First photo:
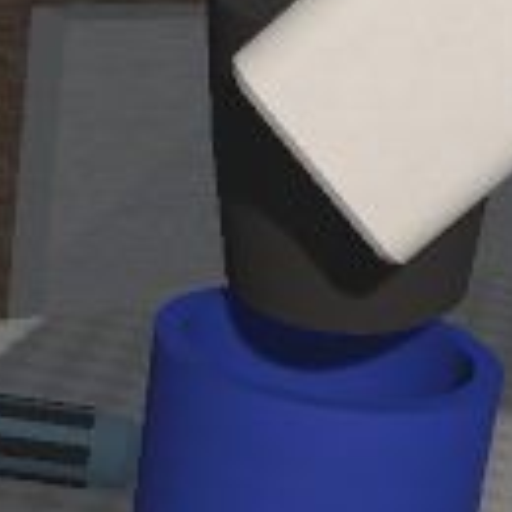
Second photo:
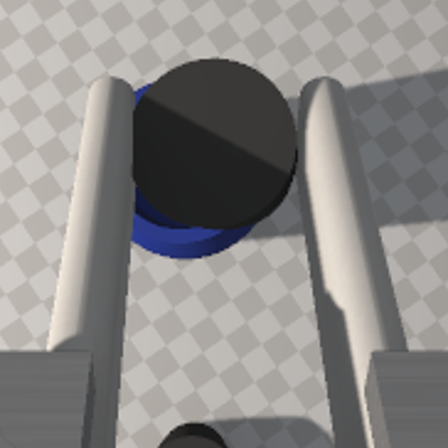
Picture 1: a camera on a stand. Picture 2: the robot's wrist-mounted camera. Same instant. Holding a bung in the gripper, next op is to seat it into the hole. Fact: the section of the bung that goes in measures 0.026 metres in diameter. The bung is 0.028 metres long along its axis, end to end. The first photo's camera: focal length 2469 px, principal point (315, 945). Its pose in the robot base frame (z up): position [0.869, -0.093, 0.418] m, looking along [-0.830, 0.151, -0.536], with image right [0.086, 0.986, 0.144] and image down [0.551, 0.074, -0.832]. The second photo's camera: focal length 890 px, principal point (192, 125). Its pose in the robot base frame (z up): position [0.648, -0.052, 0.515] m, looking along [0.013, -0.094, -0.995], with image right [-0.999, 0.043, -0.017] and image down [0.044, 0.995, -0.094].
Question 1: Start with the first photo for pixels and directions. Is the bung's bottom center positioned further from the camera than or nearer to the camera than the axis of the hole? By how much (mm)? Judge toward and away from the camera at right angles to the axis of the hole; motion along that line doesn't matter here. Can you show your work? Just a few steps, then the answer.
Bottom at (347, 273), hole at (330, 345)
Gap along the axis ≈ 3.5 mm
Pushed straight in, it lands at (341, 309)
Its miss has a component of 36.9 px further from the camera
Scale that way ≈ 3.54 px/mm
Offset = 36.9 / 3.54 = 10.4 mm
Answer: 10.4 mm further

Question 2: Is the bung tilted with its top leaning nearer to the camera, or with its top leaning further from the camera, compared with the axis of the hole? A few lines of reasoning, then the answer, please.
If it were straight, the bung would be seen about 73° from end-on
It's seen about 63° from end-on
Its top leans 73 - 63 = 10° nearer to the camera, so its bottom points further from the camera
Answer: nearer

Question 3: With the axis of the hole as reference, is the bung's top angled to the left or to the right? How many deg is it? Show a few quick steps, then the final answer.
Bottom at (347, 273)
10 mm back along its center line: (353, 172)
If it were straight, that would be at (363, 166)
The difference has a component of 9.3 px to the left
At about 10.99 px/mm, that's 9.3 / 10.99 = 0.8 mm
Its top leans asin(0.8 / 10) = 5° that way, so its bottom points to the right
Answer: 5° left
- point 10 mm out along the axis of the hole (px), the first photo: (346, 236)
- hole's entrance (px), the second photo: (179, 159)
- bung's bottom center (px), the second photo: (233, 167)
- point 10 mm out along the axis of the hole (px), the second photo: (177, 156)
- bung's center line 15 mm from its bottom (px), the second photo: (221, 154)
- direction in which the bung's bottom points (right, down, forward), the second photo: [0.18, 0.19, 0.96]
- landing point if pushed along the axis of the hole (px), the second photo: (233, 168)

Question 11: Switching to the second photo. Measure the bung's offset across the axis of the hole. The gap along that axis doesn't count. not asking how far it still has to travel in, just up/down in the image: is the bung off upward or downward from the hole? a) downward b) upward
a

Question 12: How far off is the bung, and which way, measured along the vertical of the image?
1.6 mm toward the bottom
